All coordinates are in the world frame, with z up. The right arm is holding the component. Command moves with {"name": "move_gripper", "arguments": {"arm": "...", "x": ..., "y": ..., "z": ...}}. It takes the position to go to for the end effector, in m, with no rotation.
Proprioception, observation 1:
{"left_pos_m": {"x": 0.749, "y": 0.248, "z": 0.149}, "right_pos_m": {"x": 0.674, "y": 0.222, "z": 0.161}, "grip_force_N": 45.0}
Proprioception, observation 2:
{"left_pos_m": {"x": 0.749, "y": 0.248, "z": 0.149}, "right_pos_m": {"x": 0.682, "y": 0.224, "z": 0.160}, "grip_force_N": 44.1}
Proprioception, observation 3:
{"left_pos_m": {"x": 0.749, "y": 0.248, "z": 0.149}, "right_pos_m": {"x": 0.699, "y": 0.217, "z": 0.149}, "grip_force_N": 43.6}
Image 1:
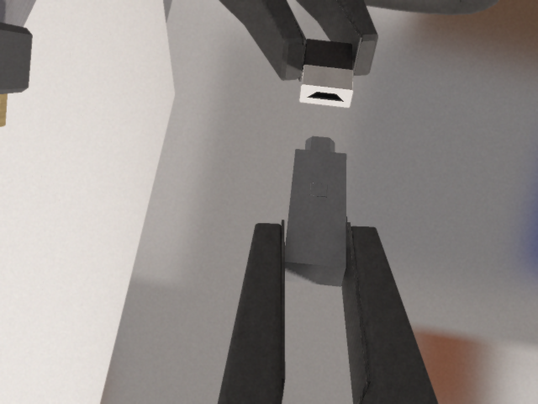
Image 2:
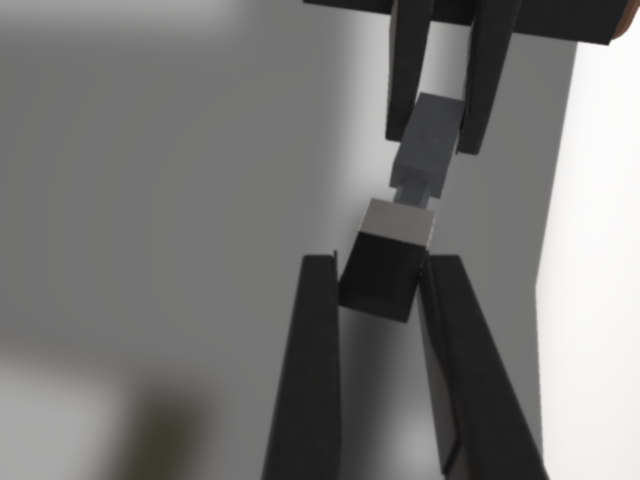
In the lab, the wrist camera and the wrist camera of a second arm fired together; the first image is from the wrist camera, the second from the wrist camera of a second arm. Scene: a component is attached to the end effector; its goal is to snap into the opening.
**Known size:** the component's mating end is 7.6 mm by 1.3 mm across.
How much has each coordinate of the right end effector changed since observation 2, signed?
{"x": 0.017, "y": -0.007, "z": -0.011}

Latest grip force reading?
43.6 N
